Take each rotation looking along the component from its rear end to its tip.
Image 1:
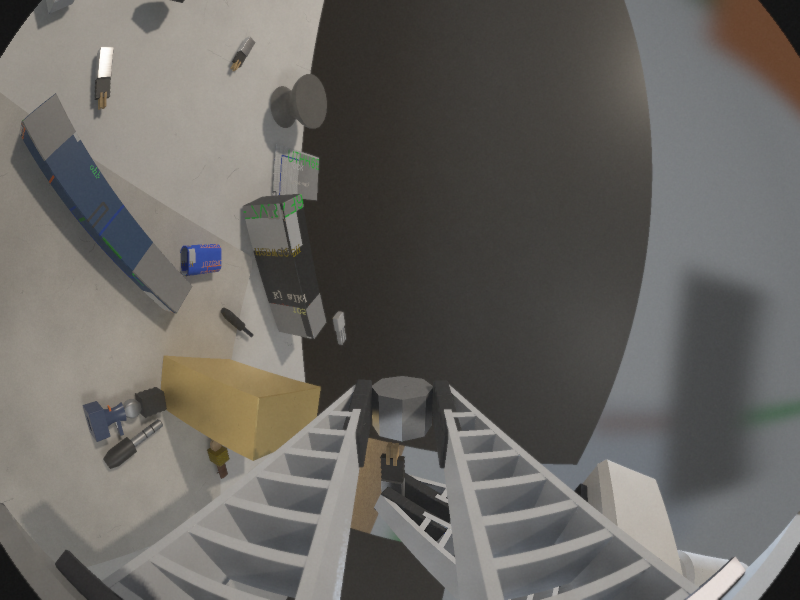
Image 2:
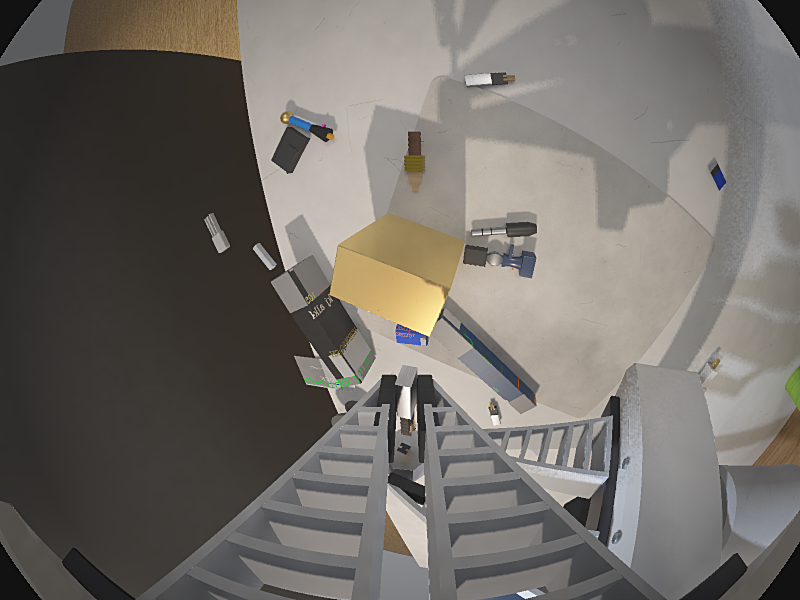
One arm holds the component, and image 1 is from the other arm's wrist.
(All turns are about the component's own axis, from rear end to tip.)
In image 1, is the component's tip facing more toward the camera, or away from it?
Toward

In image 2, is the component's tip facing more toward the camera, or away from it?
Away

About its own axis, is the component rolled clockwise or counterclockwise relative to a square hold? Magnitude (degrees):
Clockwise, 16°

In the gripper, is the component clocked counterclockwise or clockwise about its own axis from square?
Clockwise
